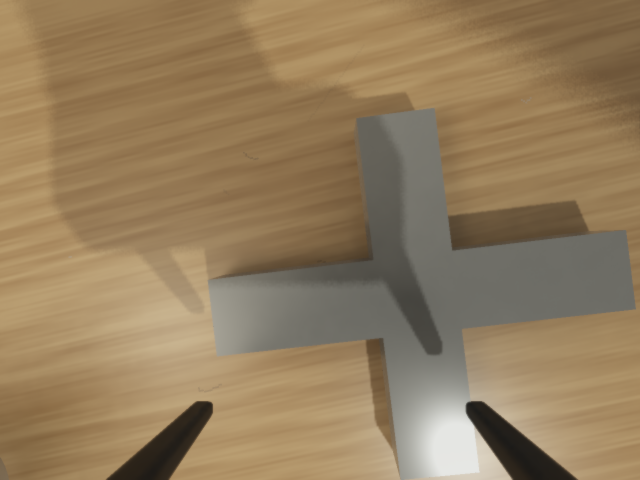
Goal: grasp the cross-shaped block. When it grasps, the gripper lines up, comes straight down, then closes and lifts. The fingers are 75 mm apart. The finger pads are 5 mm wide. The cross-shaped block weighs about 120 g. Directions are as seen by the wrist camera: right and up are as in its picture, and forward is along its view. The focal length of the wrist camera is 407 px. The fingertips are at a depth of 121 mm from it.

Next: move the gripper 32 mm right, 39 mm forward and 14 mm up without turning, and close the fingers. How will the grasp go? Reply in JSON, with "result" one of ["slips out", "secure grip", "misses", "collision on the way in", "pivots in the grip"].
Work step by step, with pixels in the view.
Open fingertips: [319, 333] and [511, 332]
Their height above the table: 1 mm
Way in: a finger hits the cross-shaped block at [313, 339].
Answer: {"result": "collision on the way in"}

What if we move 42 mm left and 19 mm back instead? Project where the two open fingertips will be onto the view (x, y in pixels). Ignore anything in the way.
[27, 439] and [323, 441]

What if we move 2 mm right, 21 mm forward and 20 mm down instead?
[235, 441] and [450, 442]
